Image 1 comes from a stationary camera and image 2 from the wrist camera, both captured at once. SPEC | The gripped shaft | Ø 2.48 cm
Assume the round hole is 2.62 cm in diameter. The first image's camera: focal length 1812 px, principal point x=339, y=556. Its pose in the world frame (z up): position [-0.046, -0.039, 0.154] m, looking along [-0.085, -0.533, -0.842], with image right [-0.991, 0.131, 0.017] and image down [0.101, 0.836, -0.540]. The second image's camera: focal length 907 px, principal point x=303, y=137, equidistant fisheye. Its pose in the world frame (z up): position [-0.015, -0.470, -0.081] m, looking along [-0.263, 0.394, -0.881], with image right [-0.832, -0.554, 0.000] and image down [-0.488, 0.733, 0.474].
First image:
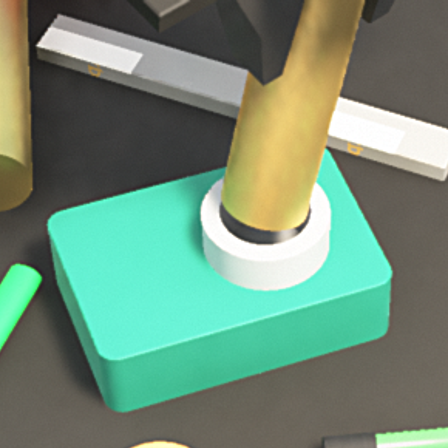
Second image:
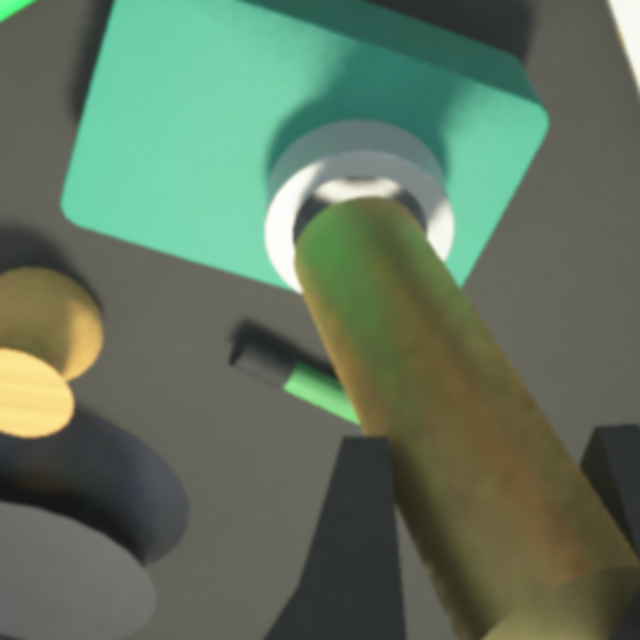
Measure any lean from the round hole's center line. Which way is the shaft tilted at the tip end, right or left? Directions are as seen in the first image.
Left
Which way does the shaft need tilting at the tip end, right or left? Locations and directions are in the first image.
Right
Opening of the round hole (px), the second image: x=359, y=235
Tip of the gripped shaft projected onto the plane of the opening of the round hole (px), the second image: x=355, y=237
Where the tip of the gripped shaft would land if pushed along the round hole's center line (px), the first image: x=264, y=213
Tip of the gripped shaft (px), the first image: x=264, y=202
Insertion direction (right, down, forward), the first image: [-0.02, 0.54, 0.84]
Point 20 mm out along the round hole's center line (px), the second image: x=365, y=300
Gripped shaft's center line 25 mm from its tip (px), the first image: x=282, y=128
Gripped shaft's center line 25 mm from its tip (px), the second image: x=403, y=337
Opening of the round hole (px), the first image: x=265, y=211
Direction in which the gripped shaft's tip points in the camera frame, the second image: [-0.26, -0.47, 0.84]
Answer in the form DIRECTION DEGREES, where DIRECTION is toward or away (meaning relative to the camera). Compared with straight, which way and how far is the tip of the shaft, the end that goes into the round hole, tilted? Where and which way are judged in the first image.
toward 9
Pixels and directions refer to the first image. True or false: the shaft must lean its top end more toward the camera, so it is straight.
True
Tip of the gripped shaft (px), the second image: x=356, y=251
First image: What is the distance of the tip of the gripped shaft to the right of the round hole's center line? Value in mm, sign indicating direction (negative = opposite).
0
